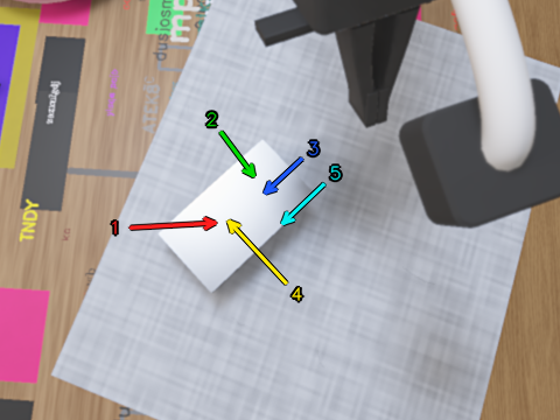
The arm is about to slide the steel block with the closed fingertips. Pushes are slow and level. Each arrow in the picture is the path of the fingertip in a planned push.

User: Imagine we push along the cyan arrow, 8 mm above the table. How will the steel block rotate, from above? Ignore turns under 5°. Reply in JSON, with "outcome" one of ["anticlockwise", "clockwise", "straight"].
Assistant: {"outcome": "clockwise"}
